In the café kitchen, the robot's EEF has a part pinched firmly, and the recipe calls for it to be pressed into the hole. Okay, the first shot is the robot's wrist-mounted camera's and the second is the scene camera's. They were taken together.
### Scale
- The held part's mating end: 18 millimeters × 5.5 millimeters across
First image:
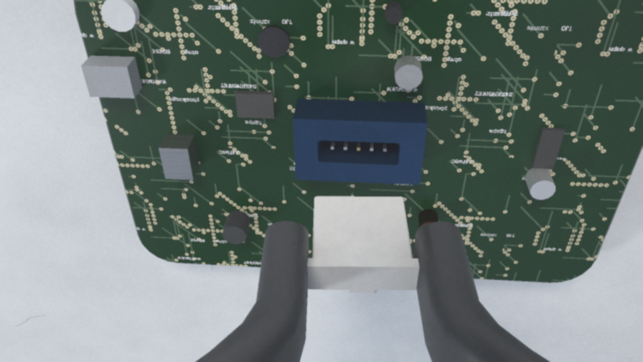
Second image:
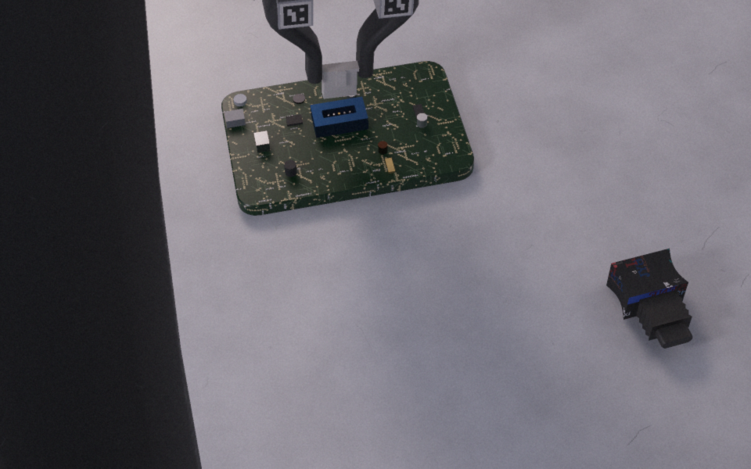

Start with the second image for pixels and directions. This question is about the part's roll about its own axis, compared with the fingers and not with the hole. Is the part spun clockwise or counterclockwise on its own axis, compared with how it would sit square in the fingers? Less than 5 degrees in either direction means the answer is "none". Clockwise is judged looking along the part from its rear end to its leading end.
none
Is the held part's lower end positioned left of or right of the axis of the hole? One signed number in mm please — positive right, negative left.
1
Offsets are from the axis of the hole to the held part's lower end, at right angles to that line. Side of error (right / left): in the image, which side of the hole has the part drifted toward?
Right
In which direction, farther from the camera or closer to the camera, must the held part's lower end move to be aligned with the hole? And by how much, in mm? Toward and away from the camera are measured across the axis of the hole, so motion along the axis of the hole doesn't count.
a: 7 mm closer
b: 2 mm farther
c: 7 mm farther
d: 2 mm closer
b
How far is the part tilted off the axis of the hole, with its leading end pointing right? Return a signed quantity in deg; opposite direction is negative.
-3.7
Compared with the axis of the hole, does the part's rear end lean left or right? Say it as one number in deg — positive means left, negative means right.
-3.7
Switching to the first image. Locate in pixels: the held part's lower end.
(358, 206)
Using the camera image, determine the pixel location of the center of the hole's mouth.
(358, 152)
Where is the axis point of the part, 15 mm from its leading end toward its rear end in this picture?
(361, 258)
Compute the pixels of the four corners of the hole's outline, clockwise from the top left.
(317, 140), (400, 143), (398, 165), (317, 161)
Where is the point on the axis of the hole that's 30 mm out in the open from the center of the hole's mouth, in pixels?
(354, 245)
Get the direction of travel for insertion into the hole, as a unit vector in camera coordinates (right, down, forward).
[0.08, -0.61, 0.79]
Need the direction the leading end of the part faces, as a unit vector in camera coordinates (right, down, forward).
[0.01, -0.61, 0.79]
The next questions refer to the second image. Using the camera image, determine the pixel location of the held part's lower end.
(339, 93)
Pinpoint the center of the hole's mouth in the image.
(338, 111)
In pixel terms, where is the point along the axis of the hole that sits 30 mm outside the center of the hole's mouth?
(336, 72)
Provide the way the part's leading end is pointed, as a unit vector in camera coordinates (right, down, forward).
[-0.04, 0.62, 0.78]
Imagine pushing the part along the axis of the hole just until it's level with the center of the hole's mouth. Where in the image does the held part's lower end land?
(340, 114)
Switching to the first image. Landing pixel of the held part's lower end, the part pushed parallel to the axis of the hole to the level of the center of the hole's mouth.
(360, 161)
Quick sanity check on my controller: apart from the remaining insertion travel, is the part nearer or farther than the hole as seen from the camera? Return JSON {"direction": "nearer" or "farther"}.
{"direction": "farther"}
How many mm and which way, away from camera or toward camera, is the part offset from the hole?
2 mm away from the camera.
